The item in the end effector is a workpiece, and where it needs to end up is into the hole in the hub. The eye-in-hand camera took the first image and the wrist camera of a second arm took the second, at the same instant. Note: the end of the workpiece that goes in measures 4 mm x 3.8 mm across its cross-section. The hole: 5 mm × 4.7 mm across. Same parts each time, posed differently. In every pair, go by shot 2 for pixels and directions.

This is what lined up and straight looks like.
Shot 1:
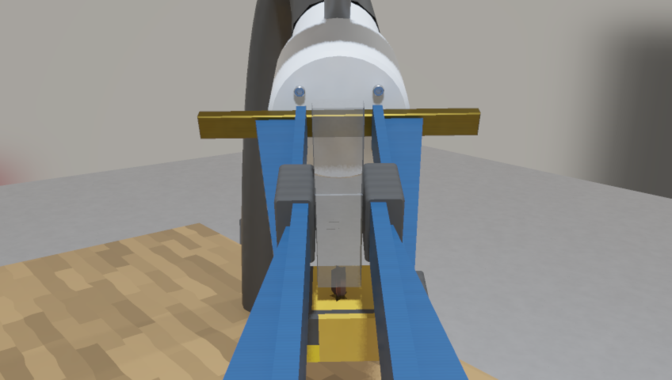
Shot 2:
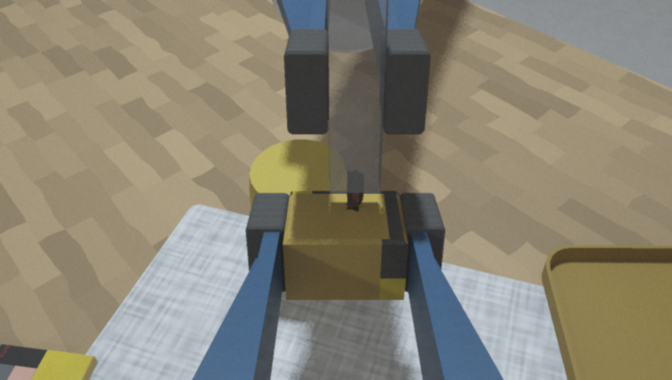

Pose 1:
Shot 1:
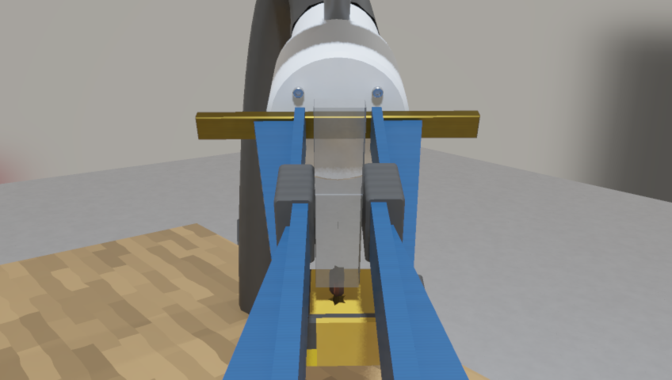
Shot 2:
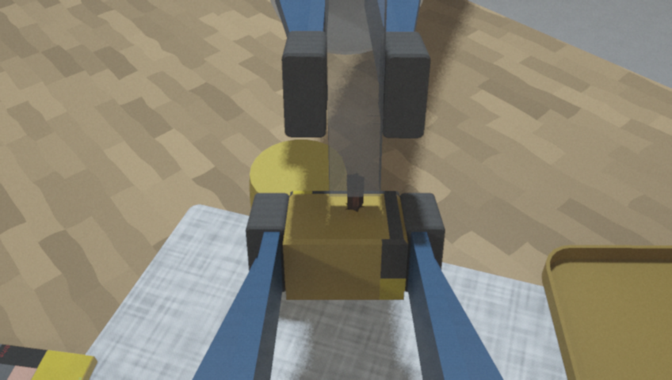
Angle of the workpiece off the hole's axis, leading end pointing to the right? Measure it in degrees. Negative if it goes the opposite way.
0.6
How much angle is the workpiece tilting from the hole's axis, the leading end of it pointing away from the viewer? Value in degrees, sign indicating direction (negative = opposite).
0.1
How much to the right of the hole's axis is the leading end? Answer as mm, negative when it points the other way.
0.1
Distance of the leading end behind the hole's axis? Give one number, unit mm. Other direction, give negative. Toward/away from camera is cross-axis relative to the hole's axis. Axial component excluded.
-1.5
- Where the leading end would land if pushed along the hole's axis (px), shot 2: (354,209)
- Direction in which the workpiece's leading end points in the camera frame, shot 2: [0.01, 0.86, 0.51]

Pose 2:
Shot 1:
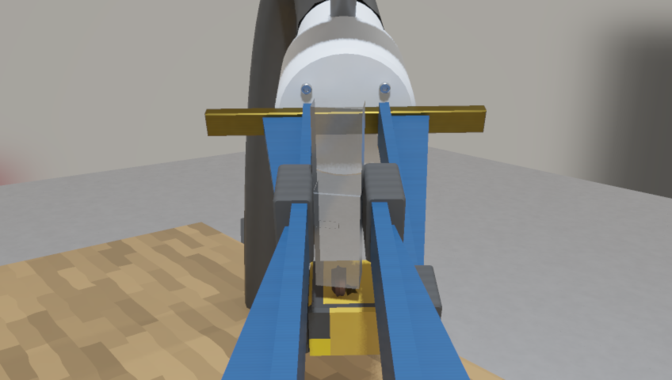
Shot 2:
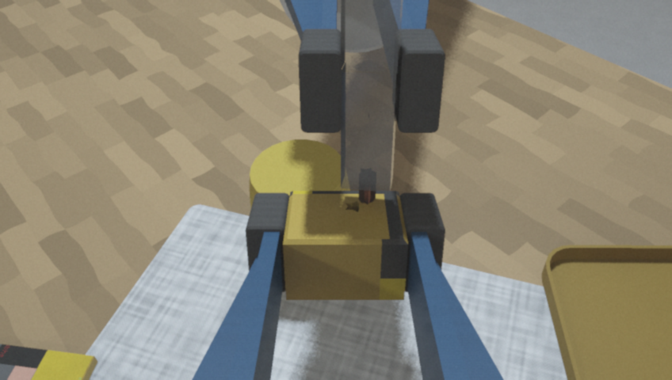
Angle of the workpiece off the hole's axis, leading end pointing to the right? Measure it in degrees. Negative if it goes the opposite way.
0.0
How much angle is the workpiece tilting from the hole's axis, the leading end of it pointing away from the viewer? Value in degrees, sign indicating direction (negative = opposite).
0.0
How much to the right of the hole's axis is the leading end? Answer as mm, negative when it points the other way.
2.8
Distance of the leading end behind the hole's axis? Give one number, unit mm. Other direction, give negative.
2.0
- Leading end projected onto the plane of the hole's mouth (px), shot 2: (366,202)
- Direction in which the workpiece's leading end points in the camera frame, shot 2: [0.00, 0.86, 0.51]
